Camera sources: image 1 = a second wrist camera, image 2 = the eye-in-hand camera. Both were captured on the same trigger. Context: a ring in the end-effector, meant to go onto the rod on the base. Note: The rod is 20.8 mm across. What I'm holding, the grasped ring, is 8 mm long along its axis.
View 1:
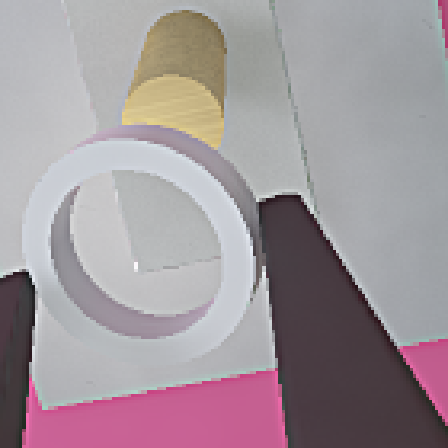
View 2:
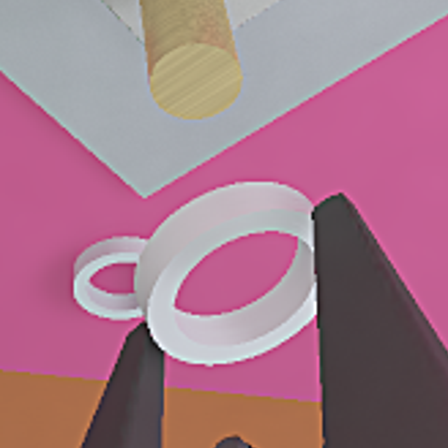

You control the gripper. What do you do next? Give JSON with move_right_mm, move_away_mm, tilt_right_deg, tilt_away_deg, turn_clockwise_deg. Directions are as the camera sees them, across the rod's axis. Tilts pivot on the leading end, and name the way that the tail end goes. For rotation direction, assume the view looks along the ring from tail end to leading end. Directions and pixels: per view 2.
{"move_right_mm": -0.2, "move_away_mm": -0.4, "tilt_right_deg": -14, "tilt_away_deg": 2, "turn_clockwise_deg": 0}

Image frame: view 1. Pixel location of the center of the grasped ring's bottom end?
[151, 235]

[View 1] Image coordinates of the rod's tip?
[172, 124]

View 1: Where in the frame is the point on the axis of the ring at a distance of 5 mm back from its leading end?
[141, 247]

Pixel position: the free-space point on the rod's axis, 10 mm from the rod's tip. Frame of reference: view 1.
[169, 141]

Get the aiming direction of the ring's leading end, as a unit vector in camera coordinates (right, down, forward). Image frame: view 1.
[0.31, -0.32, 0.90]

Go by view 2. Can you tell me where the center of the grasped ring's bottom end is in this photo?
[230, 261]

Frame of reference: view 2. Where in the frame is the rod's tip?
[196, 83]

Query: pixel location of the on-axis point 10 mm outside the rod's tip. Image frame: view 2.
[201, 110]

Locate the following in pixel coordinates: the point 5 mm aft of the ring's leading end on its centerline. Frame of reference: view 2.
[240, 279]

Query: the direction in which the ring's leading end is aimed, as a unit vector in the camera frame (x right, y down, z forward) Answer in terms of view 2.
[-0.38, -0.60, 0.70]

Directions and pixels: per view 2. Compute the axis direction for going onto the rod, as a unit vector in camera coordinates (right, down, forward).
[-0.15, -0.68, 0.71]

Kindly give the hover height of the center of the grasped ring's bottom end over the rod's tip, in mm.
54.5 mm

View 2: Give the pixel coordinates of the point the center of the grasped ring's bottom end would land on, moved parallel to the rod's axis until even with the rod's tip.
[197, 84]

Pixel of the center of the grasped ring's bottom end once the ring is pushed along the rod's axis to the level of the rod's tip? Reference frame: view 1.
[171, 122]
